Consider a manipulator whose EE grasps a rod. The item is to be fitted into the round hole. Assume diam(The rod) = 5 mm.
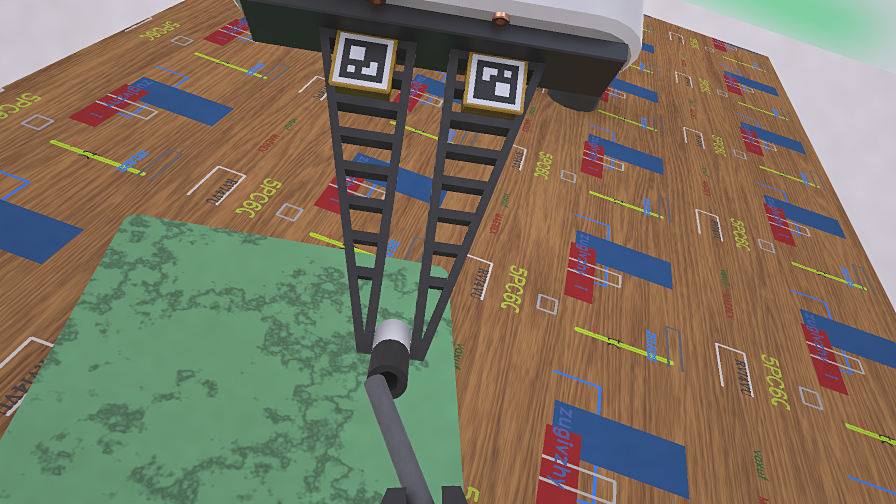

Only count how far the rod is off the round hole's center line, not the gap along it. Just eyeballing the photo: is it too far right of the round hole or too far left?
It's too far left.

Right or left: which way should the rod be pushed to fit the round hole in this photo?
It should be pushed to the right.

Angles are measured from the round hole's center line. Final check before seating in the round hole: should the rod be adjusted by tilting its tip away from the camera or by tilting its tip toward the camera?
It should be adjusted by tilting its tip 20° away from the camera.

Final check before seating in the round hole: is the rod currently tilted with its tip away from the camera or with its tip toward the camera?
It is tilted with its tip 20° toward the camera.

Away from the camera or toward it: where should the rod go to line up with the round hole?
Away from it

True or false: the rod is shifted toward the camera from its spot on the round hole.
True

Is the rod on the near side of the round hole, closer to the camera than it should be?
Yes

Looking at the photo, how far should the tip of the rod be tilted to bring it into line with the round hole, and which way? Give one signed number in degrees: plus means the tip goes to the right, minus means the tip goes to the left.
24°

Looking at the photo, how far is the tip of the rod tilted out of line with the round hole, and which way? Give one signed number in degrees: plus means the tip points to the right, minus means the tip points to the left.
-24°
